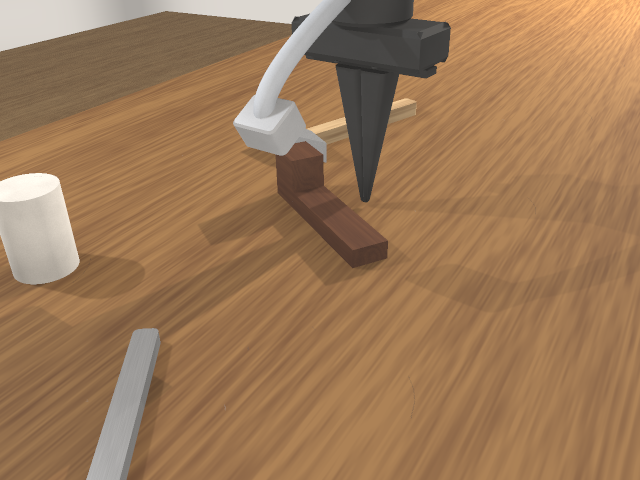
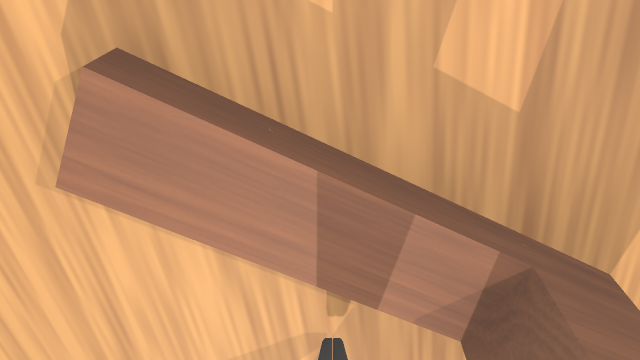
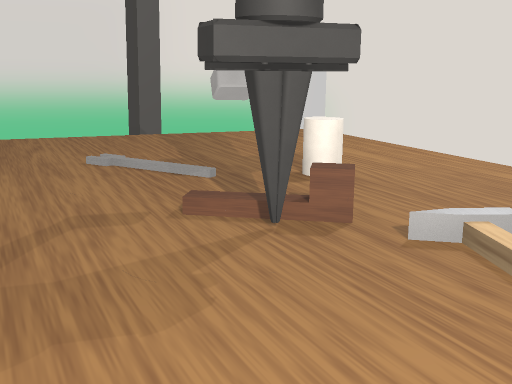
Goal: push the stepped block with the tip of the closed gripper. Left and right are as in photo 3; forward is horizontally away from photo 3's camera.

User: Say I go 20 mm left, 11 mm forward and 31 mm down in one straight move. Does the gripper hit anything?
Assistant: Yes.
